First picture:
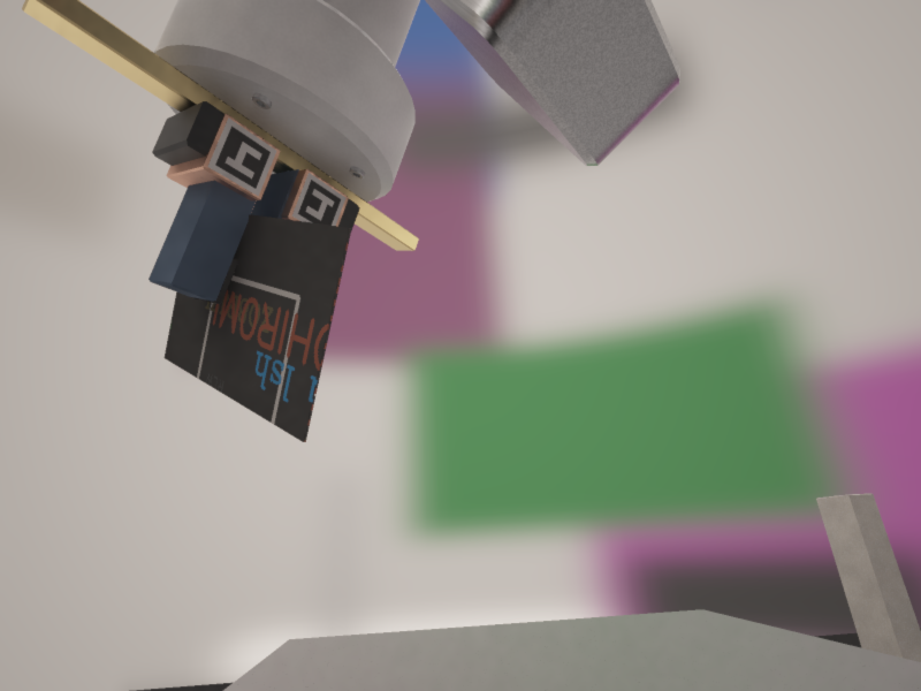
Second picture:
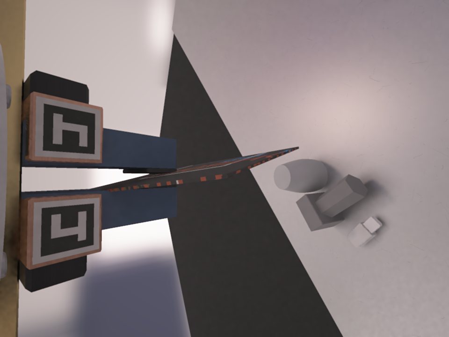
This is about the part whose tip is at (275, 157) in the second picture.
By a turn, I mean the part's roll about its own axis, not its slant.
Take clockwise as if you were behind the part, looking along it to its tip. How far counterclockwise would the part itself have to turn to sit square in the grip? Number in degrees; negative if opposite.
12
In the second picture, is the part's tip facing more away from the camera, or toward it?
Toward
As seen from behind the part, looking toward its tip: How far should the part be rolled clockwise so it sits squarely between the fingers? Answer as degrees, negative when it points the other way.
-12
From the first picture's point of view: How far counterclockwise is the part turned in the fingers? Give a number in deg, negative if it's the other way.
12
